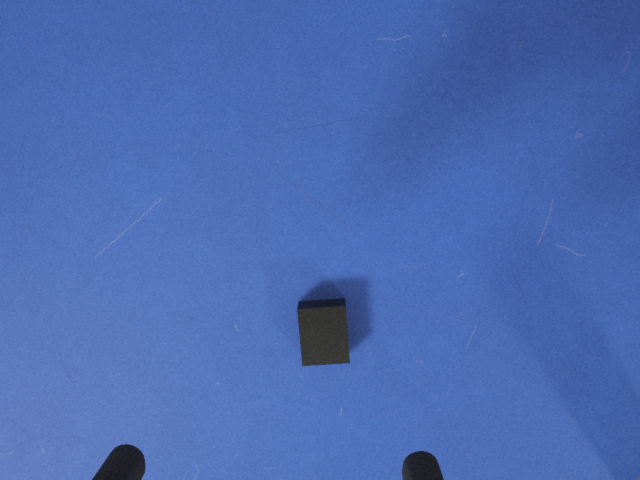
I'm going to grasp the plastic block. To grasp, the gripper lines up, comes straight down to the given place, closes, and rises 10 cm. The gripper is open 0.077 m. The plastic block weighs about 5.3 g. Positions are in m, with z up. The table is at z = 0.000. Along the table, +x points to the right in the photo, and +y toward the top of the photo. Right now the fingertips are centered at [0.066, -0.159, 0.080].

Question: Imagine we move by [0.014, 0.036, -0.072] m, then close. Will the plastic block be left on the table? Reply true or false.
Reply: true

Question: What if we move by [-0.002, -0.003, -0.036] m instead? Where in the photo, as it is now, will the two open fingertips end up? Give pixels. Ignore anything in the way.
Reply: [176, 408] and [382, 413]

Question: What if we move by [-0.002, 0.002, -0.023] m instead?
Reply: [164, 414] and [386, 418]

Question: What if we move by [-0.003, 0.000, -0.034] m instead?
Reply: [172, 403] and [381, 407]
